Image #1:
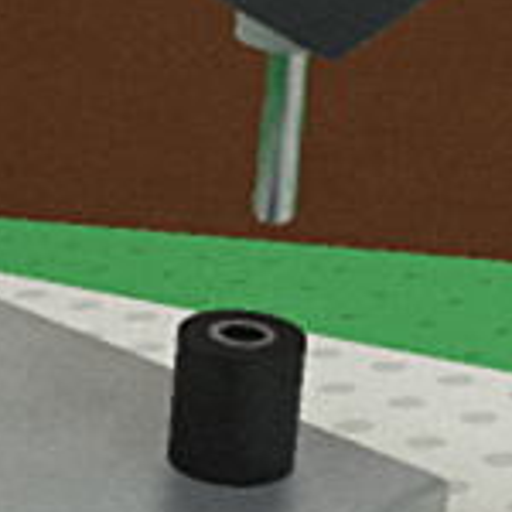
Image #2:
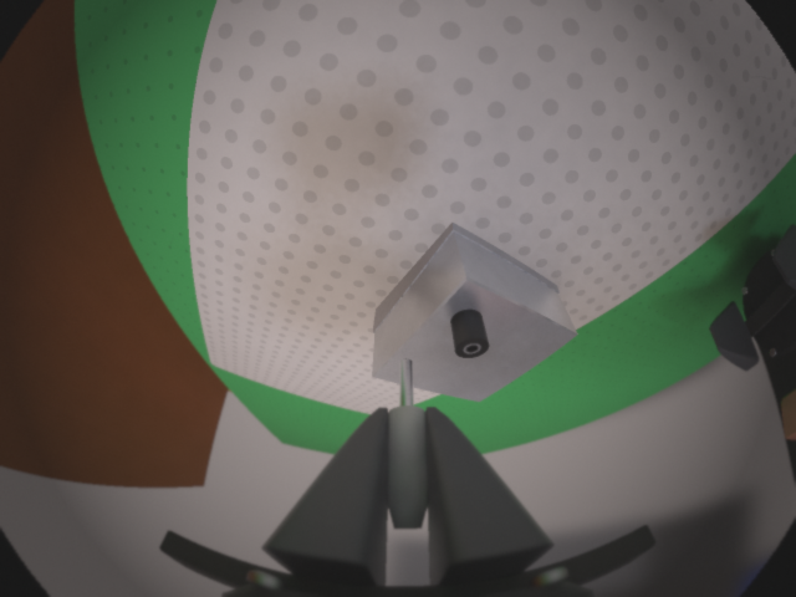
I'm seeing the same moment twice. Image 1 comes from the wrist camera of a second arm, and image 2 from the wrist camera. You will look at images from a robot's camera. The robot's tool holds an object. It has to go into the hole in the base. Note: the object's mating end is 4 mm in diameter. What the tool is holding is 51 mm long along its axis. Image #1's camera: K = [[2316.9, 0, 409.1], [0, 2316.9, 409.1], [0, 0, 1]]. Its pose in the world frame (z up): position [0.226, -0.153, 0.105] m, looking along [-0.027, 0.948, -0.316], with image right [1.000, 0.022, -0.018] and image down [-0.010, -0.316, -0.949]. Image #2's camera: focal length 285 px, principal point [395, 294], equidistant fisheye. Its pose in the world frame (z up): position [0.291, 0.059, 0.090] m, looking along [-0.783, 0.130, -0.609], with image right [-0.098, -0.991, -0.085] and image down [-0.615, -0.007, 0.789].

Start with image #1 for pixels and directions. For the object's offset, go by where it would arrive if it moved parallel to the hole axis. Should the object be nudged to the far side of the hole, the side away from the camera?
No
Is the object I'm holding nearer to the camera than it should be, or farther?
It's farther than it should be.
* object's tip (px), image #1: [273, 218]
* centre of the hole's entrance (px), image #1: [242, 333]
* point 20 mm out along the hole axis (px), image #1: [262, 119]
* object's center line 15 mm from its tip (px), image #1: [287, 69]
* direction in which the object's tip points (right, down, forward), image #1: [-0.11, 0.91, 0.40]
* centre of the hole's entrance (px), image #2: [472, 348]
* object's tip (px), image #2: [406, 360]
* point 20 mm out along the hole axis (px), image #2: [481, 403]
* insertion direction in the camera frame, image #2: [0.01, -0.70, 0.72]
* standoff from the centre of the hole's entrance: 3 mm
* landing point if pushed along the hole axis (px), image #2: [406, 351]
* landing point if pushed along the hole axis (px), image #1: [270, 252]
